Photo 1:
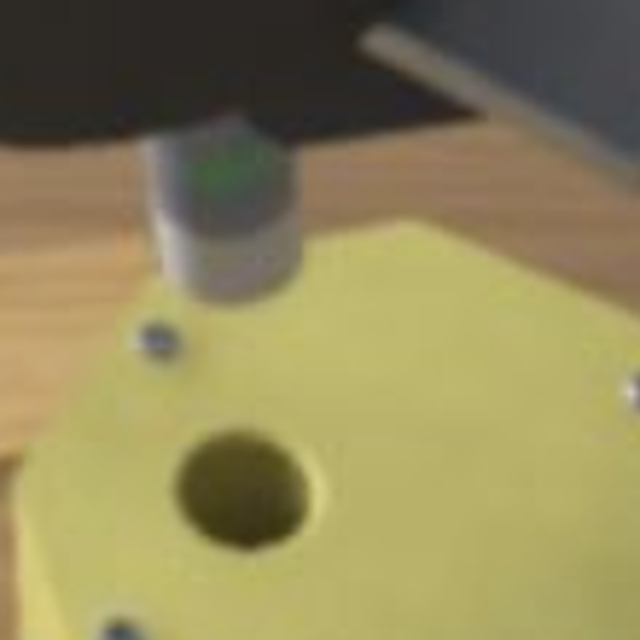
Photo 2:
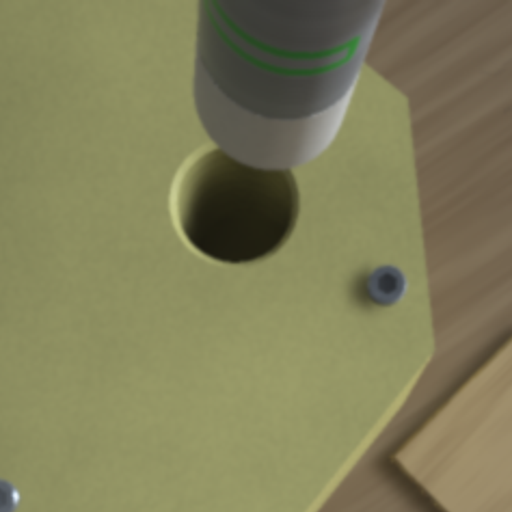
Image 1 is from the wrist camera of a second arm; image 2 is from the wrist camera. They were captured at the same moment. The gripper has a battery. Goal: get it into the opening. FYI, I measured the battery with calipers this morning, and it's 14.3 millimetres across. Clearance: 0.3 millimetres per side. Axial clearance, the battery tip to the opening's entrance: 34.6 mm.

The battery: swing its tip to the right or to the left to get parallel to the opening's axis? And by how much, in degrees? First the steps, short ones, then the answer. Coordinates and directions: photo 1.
Tip at (234,255)
10 mm back along its center line: (225,187)
If it were straight, that would be at (239,190)
The difference has a component of 13.6 px to the left
At about 10.45 px/mm, that's 13.6 / 10.45 = 1.3 mm
Its back end leans asin(1.3 / 10) = 7° that way, so its tip points to the right
=> Left, 7°
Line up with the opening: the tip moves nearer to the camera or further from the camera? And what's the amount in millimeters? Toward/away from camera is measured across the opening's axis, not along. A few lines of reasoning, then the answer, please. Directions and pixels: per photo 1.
Photo 1: tip at (234,255), opening at (248,490)
Photo 2: tip at (269,96), opening at (234,202)
Let g be the gap along the axis, d the offset away from photo 1's camera, and s the offset to the right in photo 1
s ≈ -3.6 mm
In photo 1 it looks 23.0 mm out along the axis: 0.55 g + 0.83 d + 0.01 s = 23.0
In photo 2 it looks 8.7 mm out along the axis: 0.34 g - 0.89 d - 0.32 s = 8.7
Solving: g = 34.7 mm, d = 4.8 mm
=> Nearer, 4.8 mm
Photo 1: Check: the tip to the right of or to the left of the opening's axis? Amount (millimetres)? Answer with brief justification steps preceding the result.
Tip at (234,255), opening at (248,490)
Gap along the axis ≈ 34.6 mm
Pushed straight in, it lands at (218,452)
Its miss has a component of 32.7 px to the left
Scale that way ≈ 9.12 px/mm
Offset = 32.7 / 9.12 = 3.6 mm
=> Left, 3.6 mm
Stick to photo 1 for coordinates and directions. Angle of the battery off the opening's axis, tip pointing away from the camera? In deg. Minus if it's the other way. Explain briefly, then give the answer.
Tip at (234,255)
10 mm back along its center line: (225,187)
If it were straight, that would be at (239,190)
The difference has a component of 2.5 px further from the camera
At about 7.9 px/mm, that's 2.5 / 7.9 = 0.3 mm
Its back end leans asin(0.3 / 10) = 2° that way, so its tip points nearer to the camera
=> -2
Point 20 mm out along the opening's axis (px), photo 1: (258,382)
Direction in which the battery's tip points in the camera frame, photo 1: [0.10, 0.55, 0.83]
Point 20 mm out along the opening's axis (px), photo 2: (223,136)
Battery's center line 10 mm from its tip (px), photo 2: (281,38)
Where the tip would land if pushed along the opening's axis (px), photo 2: (277,220)
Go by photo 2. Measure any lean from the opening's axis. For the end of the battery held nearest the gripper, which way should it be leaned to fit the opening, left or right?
left
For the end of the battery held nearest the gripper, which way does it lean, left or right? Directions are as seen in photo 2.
right
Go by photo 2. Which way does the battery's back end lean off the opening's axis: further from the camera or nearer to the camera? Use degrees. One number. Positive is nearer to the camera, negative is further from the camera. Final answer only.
-1
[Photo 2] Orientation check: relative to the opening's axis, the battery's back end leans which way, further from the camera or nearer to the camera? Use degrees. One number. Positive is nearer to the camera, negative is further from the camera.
-1
